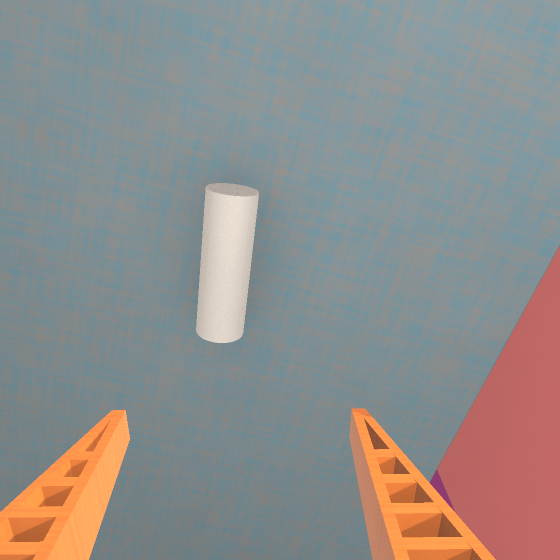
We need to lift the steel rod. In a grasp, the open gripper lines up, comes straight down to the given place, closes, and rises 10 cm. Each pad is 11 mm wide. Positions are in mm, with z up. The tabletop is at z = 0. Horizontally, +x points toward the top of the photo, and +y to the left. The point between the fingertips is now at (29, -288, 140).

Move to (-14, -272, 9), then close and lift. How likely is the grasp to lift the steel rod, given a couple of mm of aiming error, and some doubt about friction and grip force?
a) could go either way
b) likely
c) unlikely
a
